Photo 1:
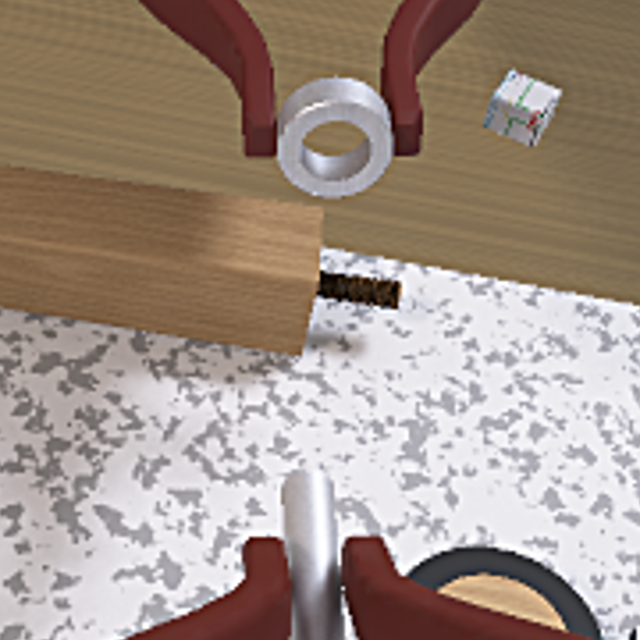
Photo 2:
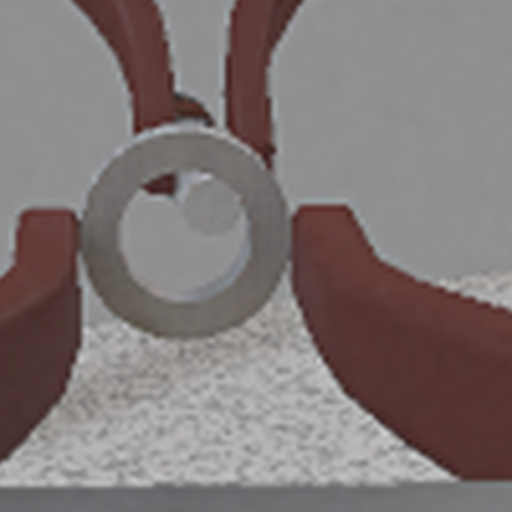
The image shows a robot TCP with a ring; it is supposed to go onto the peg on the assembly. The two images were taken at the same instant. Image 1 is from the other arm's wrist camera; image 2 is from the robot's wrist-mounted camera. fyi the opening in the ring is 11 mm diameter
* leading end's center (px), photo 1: (335, 151)
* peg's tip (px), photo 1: (307, 488)
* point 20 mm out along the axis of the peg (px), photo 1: (301, 376)
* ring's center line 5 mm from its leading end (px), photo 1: (333, 131)
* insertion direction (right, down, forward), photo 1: [0.03, 0.79, -0.62]
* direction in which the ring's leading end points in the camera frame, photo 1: [0.03, 0.79, -0.62]
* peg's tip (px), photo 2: (212, 207)
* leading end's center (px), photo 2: (181, 226)
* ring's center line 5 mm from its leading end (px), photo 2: (184, 235)
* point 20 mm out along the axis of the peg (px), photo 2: (225, 232)
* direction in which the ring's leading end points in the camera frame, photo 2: [0.02, -0.19, 0.98]
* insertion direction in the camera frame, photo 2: [0.02, -0.19, 0.98]
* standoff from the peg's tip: 61.0 mm
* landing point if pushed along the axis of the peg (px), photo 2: (153, 151)
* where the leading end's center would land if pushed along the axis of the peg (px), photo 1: (363, 453)

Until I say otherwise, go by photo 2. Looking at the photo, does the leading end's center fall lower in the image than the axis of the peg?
no

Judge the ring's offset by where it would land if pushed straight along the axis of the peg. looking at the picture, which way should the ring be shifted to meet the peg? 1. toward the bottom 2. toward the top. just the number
1

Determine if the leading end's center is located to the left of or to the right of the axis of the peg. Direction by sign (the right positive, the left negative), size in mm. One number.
-6.9

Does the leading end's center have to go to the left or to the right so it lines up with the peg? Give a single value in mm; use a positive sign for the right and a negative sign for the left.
6.9

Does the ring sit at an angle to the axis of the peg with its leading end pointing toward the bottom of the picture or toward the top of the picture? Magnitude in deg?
0°
